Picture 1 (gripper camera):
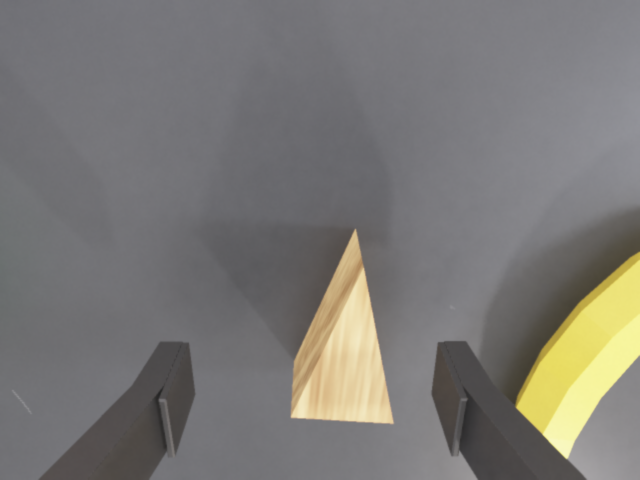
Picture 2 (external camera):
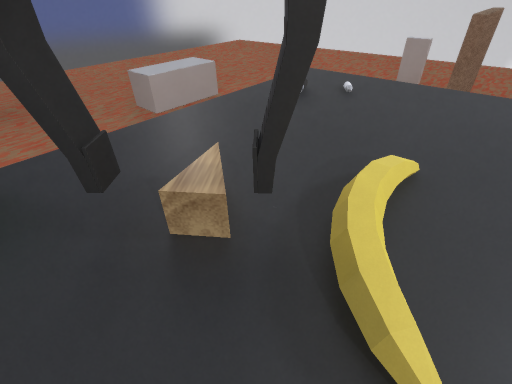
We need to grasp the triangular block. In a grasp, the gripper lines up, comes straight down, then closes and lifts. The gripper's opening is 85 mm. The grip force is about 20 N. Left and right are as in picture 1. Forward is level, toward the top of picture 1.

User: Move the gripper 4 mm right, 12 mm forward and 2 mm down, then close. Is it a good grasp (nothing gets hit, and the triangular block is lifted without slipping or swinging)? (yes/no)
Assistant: yes

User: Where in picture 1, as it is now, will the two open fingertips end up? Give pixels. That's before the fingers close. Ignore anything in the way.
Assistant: [202, 336] and [449, 336]

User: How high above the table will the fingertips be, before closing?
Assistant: 24 mm
